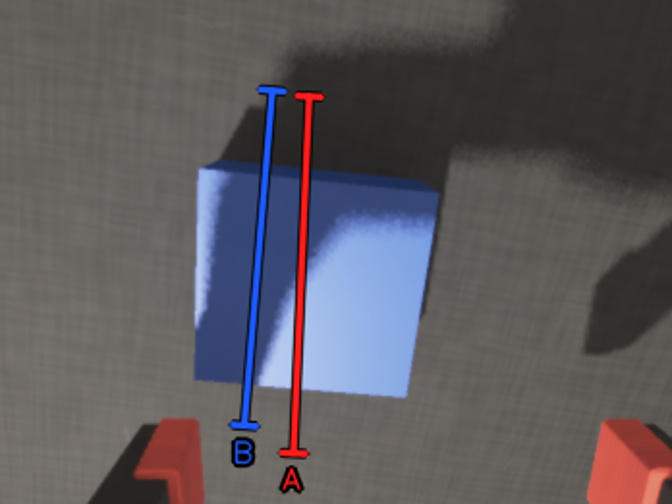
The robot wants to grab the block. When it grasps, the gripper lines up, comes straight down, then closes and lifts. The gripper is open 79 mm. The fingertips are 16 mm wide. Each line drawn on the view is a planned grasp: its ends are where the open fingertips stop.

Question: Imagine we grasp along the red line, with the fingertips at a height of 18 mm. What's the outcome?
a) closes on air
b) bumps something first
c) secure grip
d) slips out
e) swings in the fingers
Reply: c
